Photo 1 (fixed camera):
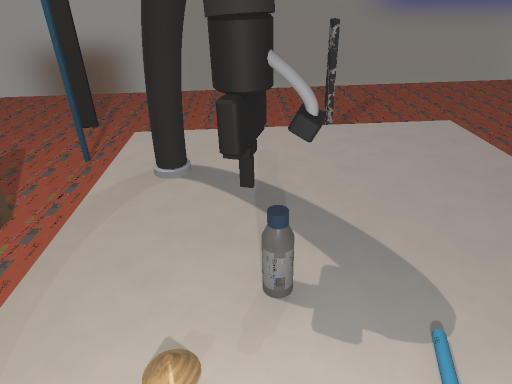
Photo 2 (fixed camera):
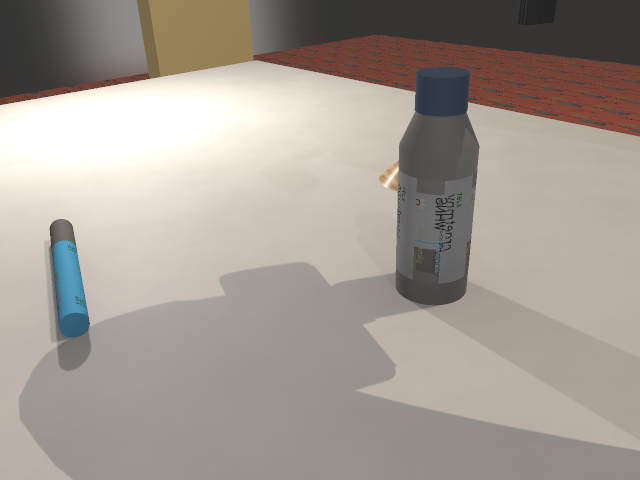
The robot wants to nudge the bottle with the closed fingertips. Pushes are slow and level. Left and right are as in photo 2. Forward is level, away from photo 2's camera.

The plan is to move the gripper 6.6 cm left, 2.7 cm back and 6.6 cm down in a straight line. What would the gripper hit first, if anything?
The bottle
